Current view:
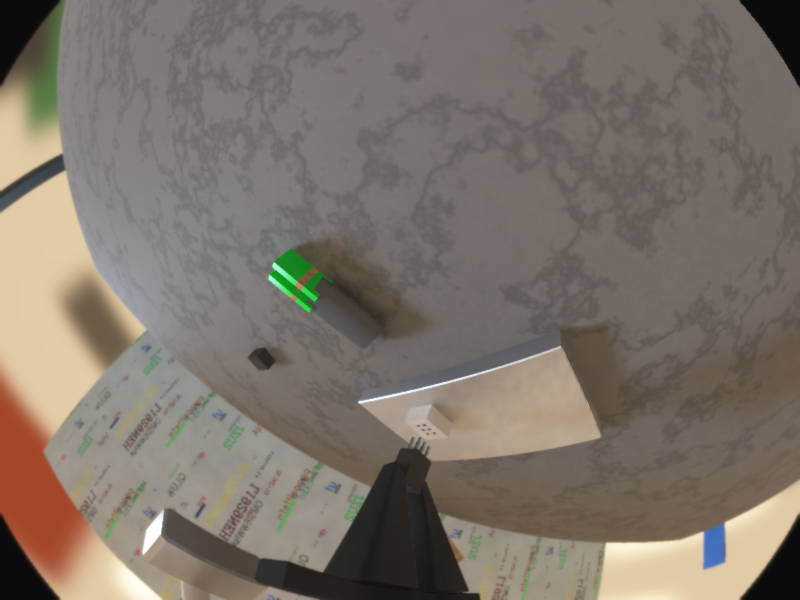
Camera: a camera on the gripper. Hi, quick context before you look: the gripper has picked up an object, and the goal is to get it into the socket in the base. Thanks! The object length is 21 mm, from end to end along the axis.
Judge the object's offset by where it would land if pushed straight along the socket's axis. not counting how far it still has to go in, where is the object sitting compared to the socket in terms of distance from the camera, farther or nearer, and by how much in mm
nearer, 4.8 mm

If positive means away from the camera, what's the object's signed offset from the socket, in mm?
-4.8 mm

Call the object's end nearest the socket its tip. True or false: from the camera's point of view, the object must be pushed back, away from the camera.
True
